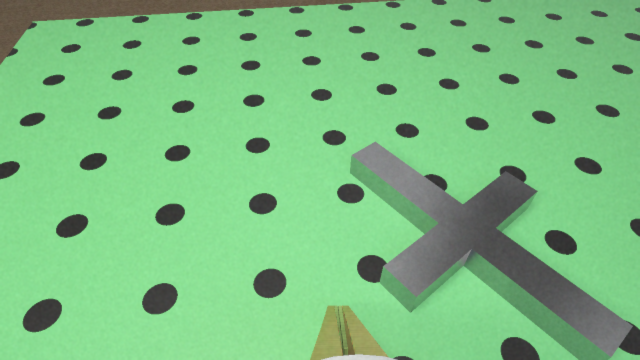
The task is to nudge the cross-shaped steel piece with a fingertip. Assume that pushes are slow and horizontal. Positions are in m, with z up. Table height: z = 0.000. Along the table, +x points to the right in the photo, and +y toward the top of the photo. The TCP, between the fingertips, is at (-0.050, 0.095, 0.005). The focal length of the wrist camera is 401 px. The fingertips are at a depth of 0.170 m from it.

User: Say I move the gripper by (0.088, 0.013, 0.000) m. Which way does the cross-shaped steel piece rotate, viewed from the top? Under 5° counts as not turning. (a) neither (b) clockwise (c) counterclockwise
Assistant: c
